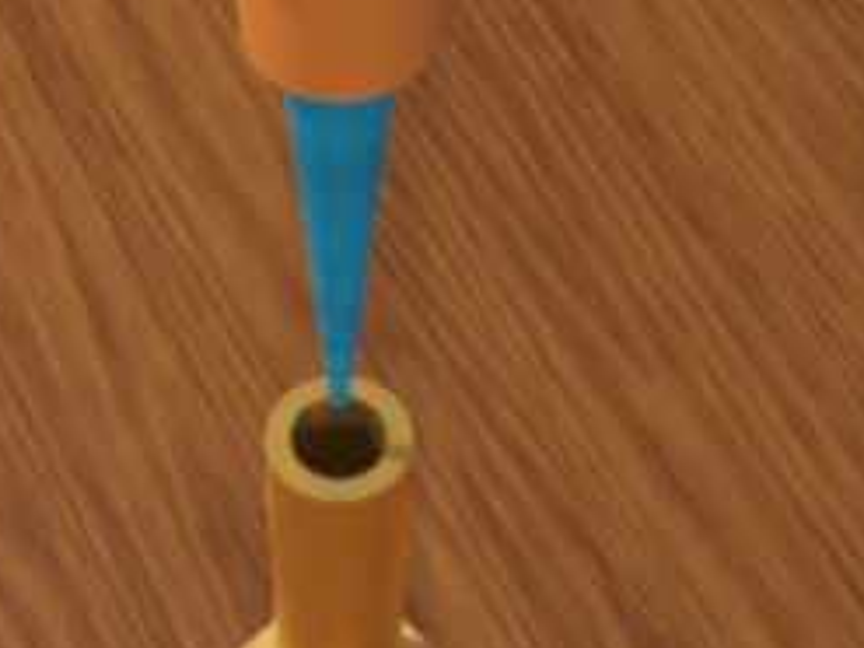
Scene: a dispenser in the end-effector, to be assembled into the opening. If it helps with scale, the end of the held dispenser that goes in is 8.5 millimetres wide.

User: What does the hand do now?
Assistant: It's lined up and straight, so slide it straight in.
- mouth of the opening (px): (339, 437)
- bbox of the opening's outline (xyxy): [289, 396, 388, 479]
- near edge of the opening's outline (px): (339, 480)
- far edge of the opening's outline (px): (339, 395)
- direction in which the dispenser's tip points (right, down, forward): [0.00, 0.52, 0.85]

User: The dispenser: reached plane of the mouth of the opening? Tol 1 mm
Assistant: no
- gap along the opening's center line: 6.4 mm
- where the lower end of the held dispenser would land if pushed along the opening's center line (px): (338, 437)
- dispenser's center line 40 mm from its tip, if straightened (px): (338, 89)
